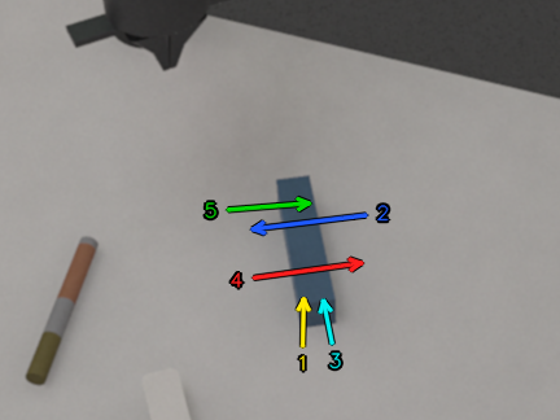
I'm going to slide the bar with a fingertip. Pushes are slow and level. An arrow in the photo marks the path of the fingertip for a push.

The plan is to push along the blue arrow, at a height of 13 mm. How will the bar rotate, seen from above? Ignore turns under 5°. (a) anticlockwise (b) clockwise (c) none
a
